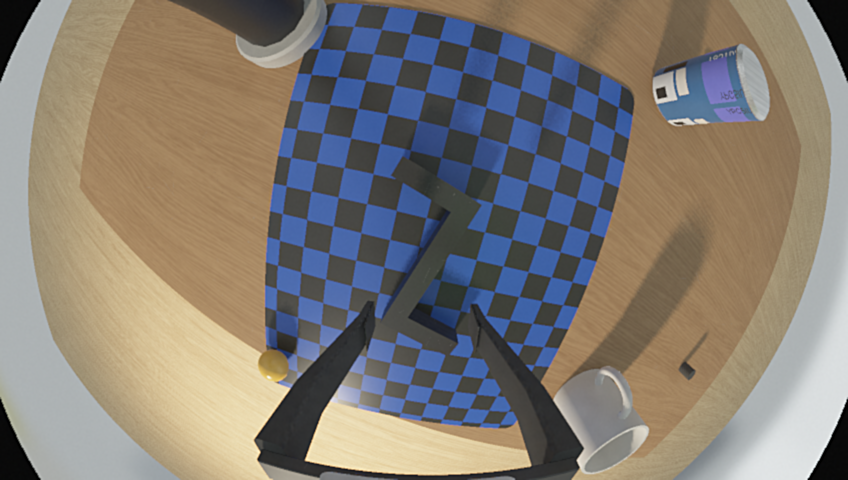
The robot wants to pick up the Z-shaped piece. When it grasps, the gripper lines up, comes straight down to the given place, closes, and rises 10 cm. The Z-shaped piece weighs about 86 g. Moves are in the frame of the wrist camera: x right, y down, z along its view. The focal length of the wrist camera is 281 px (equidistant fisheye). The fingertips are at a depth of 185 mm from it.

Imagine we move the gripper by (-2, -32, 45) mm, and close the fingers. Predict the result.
It's held firmly, and lifts cleanly.
